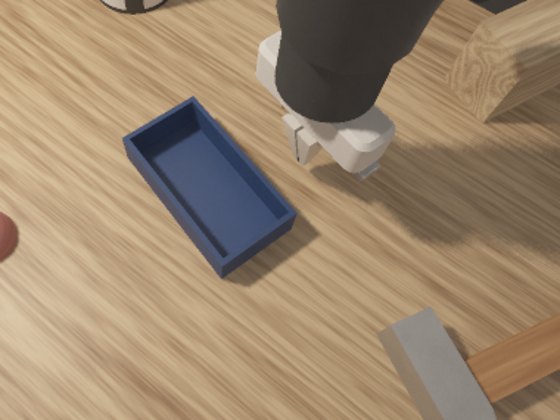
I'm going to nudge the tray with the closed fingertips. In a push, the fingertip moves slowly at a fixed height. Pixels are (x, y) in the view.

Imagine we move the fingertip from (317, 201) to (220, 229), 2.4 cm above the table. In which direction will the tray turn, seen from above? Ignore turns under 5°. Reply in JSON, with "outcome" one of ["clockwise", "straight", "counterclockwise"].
{"outcome": "clockwise"}

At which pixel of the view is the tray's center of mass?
(206, 186)
